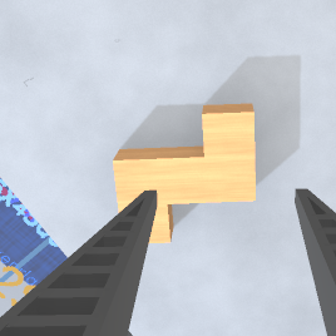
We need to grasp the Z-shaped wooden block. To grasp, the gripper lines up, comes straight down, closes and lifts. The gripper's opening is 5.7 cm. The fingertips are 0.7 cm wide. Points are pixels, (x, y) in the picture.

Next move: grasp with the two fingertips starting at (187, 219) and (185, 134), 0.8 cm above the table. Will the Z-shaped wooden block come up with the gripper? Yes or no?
Yes
